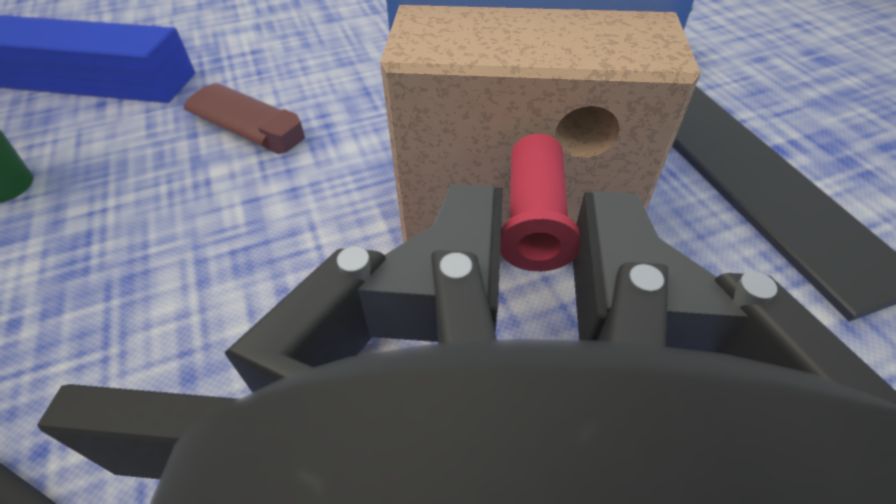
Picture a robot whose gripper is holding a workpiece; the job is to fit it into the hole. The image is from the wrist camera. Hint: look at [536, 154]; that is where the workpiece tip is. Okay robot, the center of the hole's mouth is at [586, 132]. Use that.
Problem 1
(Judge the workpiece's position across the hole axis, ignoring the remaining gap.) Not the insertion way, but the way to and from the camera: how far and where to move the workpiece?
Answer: 1 mm closer to the camera
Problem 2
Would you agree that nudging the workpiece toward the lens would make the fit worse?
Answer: No
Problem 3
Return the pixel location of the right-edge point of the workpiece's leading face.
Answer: [562, 151]
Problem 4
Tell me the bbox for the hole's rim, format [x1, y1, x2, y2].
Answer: [555, 106, 619, 157]
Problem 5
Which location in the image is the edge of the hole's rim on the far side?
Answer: [587, 157]
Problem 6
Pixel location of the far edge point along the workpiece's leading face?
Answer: [539, 173]
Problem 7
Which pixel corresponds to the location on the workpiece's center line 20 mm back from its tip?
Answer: [538, 226]
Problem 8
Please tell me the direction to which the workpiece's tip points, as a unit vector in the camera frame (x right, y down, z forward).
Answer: [0.09, -0.76, 0.64]
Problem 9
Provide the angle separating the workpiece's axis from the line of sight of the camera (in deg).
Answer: 39°
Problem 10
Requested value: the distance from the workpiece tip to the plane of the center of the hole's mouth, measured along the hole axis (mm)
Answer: 4 mm
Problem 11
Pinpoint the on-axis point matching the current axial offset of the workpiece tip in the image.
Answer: [588, 145]
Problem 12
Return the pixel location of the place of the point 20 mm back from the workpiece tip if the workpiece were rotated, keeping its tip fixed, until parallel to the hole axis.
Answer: [538, 226]
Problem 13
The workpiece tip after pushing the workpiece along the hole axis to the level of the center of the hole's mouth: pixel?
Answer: [536, 142]
